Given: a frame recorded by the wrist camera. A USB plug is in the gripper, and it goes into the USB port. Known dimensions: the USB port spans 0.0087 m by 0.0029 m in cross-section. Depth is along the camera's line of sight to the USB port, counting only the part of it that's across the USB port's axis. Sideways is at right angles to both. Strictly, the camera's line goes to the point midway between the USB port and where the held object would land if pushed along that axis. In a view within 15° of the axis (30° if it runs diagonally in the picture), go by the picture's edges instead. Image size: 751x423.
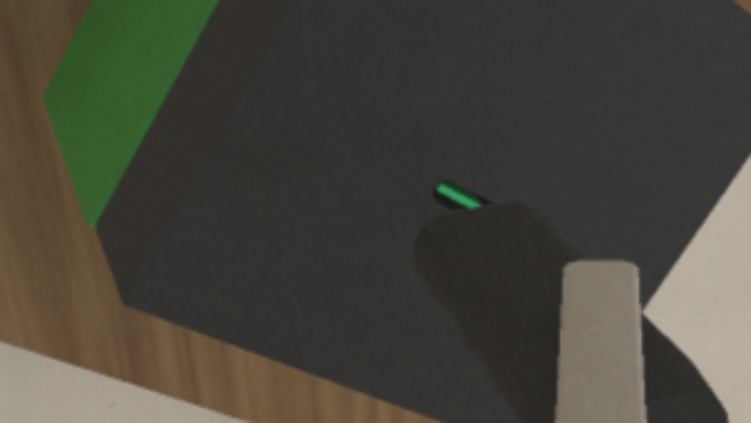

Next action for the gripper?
Tilt the USB plug's tail end 9° to the far side, pivoting on its tip. Roll it 39° clockwise, as seen from its tail end. Move the USB plug 1.7 mm right and 6.6 mm to the far side. Then guide it straight in.
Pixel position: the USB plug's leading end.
(459, 220)
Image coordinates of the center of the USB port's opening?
(466, 203)
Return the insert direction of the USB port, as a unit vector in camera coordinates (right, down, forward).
[-0.45, -0.53, 0.72]
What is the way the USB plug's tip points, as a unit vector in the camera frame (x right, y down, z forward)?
[-0.36, -0.44, 0.82]
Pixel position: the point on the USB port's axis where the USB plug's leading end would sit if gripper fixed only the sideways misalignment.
(509, 250)
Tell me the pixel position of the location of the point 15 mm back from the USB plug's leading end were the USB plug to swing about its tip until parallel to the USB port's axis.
(521, 290)
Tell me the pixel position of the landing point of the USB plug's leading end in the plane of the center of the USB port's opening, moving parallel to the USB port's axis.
(417, 173)
